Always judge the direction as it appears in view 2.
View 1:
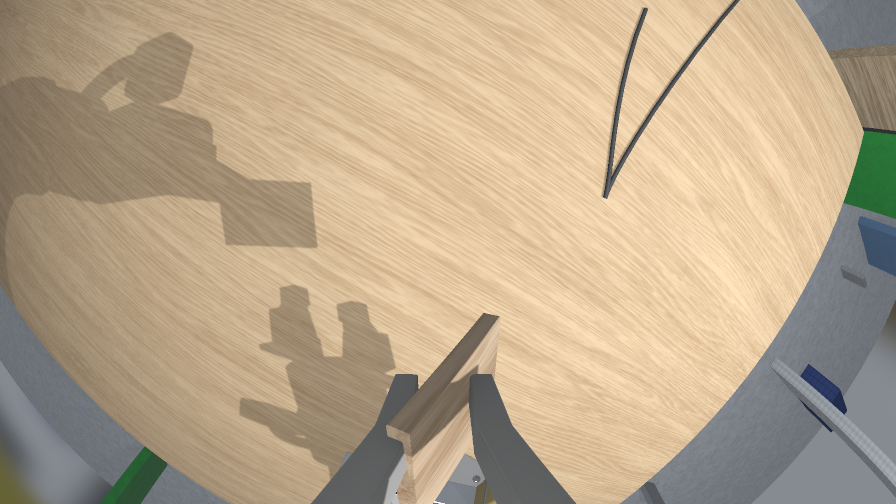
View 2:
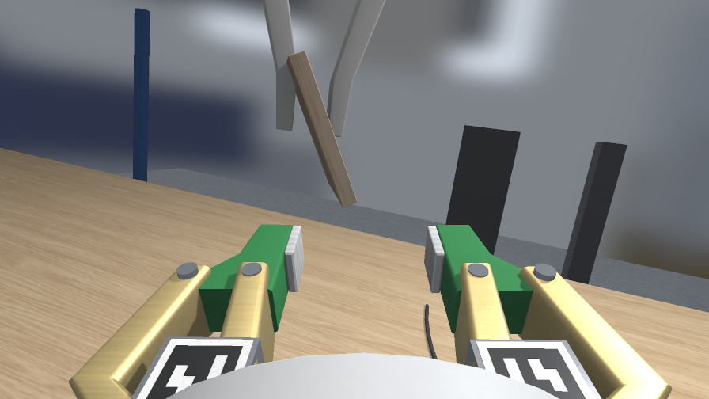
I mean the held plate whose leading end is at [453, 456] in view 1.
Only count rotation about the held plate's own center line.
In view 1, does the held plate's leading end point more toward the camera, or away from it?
Away

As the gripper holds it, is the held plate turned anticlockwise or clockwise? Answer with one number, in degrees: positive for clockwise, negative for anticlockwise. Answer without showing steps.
-27

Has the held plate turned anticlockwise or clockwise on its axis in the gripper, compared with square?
Anticlockwise
